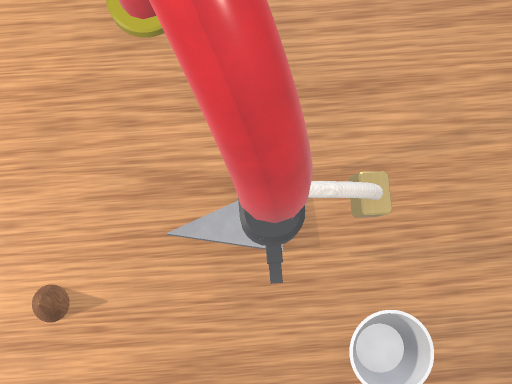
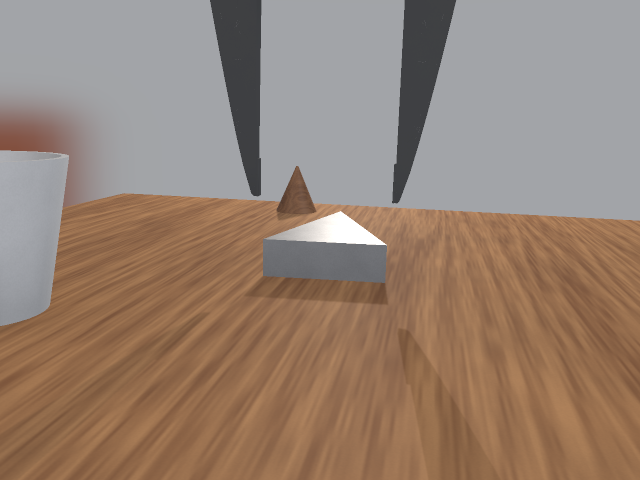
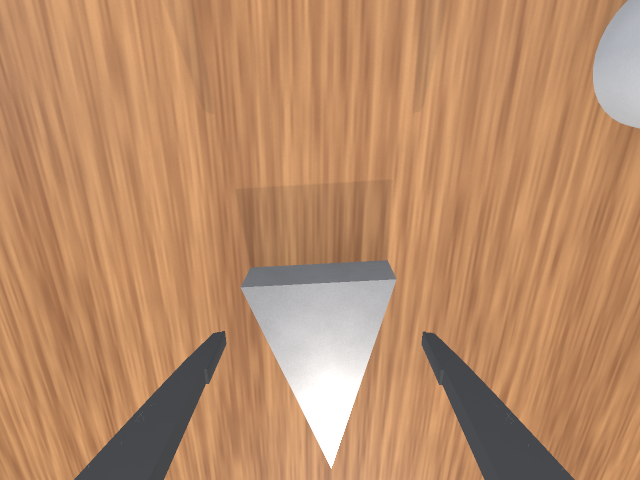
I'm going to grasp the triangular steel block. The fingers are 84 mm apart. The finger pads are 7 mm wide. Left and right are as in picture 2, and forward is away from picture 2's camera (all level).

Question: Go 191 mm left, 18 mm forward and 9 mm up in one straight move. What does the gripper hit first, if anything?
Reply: Nothing
